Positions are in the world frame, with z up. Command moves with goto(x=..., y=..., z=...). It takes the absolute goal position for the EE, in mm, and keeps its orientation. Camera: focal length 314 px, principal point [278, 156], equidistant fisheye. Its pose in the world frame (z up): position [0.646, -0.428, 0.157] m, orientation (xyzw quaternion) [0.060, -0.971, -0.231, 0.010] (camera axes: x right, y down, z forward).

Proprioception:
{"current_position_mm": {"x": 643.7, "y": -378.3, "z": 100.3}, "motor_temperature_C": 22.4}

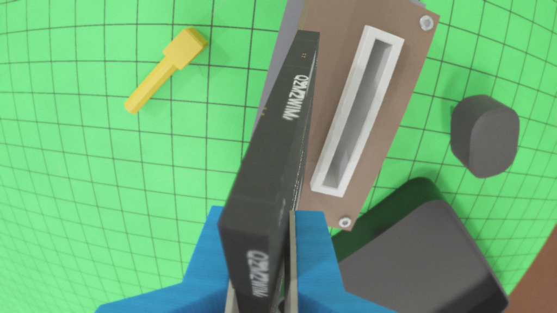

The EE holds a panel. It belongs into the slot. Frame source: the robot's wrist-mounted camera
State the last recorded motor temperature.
22.4 C
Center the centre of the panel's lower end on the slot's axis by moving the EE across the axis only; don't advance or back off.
goto(x=621.4, y=-376.7, z=100.3)
